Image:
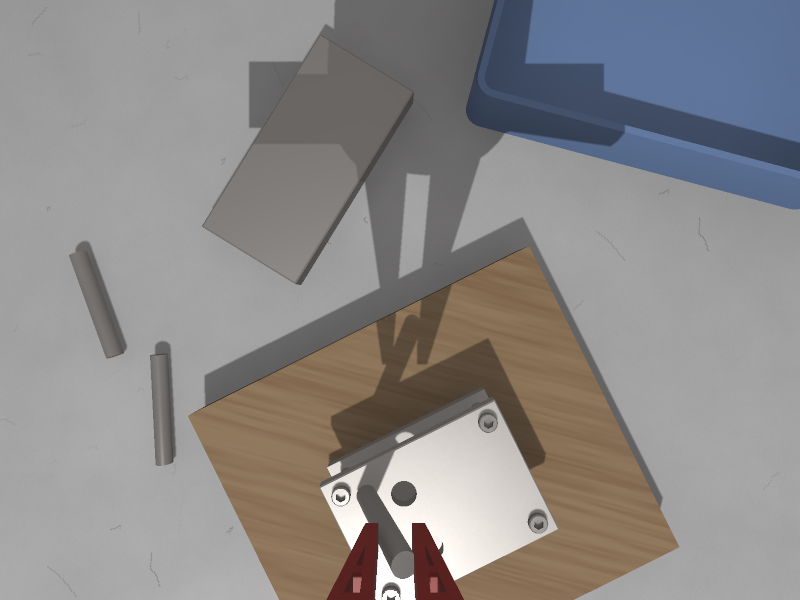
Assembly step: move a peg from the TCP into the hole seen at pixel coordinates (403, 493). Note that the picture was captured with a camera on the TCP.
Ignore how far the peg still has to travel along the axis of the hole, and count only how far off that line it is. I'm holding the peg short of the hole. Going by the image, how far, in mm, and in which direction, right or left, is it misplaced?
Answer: 12.3 mm, left
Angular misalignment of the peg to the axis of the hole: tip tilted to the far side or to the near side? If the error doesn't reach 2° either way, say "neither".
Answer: neither
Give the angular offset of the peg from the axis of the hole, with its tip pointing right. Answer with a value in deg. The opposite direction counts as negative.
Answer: -15
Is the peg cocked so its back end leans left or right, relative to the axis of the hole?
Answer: right
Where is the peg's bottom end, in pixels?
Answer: (366, 494)
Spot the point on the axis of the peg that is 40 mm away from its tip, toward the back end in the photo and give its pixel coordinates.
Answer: (399, 556)
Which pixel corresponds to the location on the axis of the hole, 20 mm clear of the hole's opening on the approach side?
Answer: (405, 521)
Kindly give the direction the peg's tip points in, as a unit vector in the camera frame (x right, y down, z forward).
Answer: [-0.26, 0.01, 0.96]
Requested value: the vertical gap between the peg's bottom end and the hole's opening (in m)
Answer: 0.0010 m
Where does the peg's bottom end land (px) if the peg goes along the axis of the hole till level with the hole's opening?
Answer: (366, 493)
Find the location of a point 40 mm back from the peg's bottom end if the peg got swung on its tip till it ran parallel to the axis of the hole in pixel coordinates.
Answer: (356, 561)
